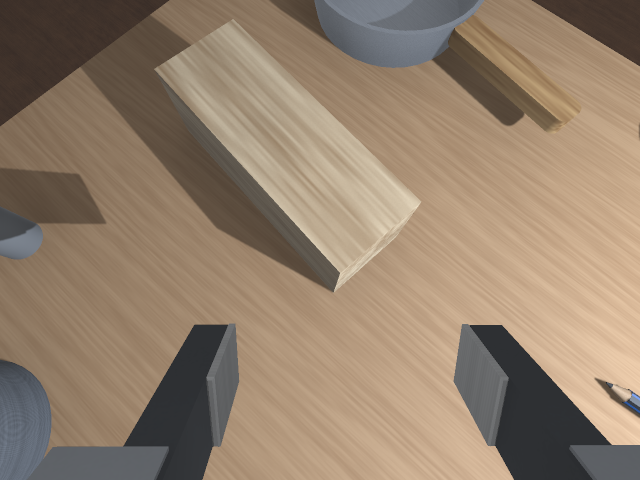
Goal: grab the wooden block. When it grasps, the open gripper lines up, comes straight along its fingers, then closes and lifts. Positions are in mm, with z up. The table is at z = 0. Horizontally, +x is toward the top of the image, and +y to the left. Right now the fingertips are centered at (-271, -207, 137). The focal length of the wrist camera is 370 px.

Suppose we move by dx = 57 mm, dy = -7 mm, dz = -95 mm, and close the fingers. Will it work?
No.
